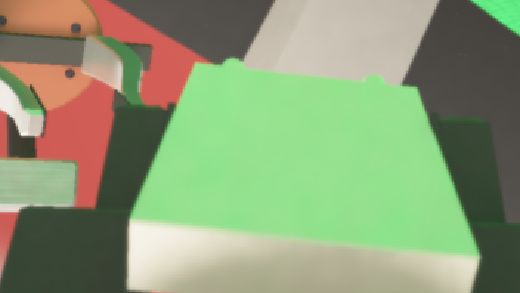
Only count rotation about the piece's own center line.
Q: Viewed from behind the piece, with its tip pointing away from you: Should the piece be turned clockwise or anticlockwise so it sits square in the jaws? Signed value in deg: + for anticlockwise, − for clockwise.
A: +4
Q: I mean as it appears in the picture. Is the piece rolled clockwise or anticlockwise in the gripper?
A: clockwise
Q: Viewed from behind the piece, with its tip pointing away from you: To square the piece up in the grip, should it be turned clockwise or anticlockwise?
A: anticlockwise
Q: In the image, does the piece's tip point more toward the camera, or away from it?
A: away
